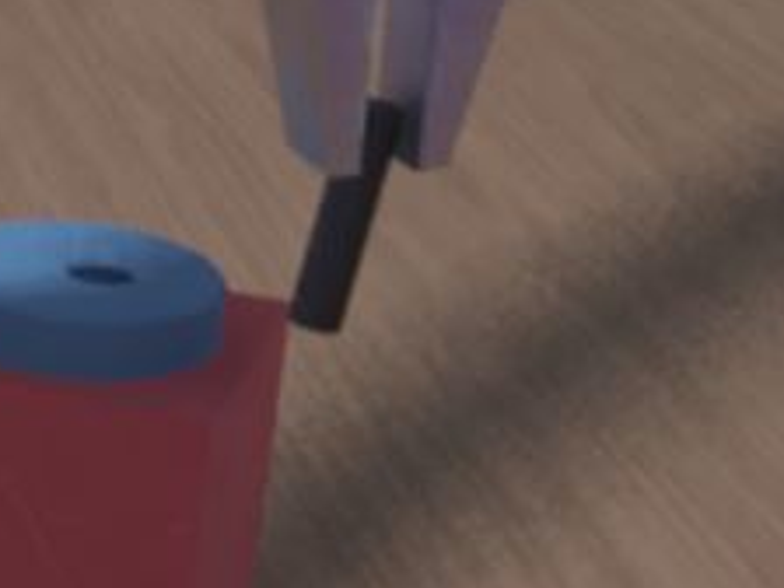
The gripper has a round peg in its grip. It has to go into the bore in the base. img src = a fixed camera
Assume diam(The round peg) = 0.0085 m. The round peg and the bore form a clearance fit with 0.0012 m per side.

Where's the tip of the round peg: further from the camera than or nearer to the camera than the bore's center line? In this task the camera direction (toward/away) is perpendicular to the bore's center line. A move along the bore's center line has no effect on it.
Nearer
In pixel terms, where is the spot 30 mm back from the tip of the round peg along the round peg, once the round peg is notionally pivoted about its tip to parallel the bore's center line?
(340, 135)
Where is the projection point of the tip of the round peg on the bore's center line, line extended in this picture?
(104, 243)
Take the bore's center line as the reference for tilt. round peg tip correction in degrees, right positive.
7.9
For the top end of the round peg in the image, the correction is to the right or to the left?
left
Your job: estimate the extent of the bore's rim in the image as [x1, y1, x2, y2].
[68, 260, 134, 282]
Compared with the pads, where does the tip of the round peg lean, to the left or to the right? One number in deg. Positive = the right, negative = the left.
-11.0
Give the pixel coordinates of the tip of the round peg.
(314, 323)
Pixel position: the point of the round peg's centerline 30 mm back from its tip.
(367, 138)
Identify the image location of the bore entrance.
(101, 271)
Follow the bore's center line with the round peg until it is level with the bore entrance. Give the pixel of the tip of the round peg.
(309, 352)
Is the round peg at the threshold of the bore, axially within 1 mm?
No
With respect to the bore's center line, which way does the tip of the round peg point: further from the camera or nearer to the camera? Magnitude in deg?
Nearer, 1.9°
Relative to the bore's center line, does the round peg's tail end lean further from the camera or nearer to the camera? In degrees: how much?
Further, 1.9°
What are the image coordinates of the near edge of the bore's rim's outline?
(99, 282)
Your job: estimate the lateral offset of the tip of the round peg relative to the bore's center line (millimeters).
43.5 mm
